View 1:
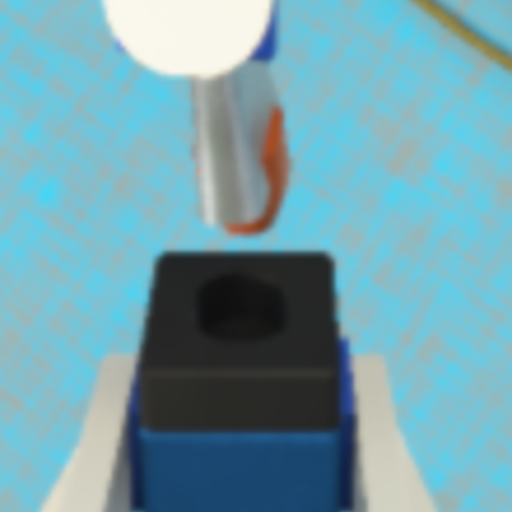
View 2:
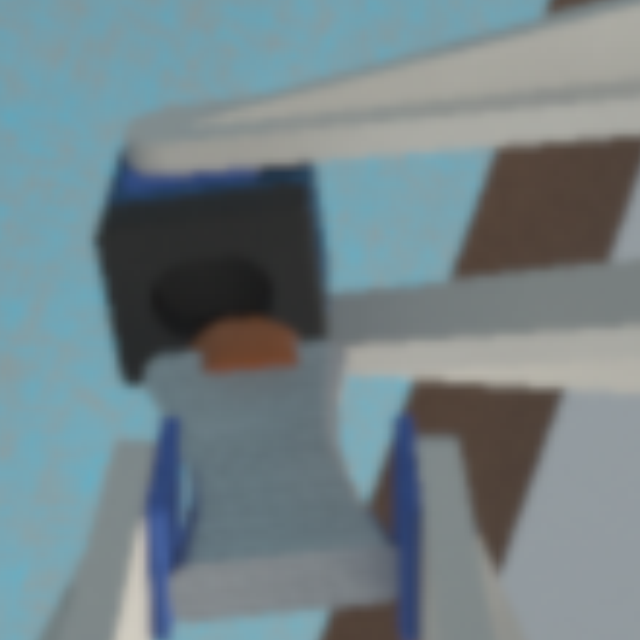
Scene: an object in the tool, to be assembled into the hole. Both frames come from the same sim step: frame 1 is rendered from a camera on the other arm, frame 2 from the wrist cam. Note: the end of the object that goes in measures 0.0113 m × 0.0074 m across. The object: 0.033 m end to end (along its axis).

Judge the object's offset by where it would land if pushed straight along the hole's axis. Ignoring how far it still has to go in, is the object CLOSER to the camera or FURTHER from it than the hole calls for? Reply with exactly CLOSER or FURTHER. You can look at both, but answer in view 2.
CLOSER

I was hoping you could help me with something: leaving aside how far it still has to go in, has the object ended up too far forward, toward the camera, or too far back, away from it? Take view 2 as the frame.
forward

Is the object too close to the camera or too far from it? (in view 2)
Too close

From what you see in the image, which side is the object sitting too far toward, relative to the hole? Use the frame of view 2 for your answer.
The right

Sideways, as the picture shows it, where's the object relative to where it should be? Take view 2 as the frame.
Too far right

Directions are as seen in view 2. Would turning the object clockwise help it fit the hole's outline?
No.

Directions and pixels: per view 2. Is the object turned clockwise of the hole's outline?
Yes.

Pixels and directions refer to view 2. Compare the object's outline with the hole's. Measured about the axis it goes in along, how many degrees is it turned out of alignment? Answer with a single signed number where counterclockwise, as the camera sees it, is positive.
-7 degrees

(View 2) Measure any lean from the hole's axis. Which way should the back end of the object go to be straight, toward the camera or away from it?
Toward the camera, by 5°.

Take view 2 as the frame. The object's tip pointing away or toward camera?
toward

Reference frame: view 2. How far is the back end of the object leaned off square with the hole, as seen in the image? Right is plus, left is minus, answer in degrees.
9°

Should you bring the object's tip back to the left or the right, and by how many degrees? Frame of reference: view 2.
The right, 9°
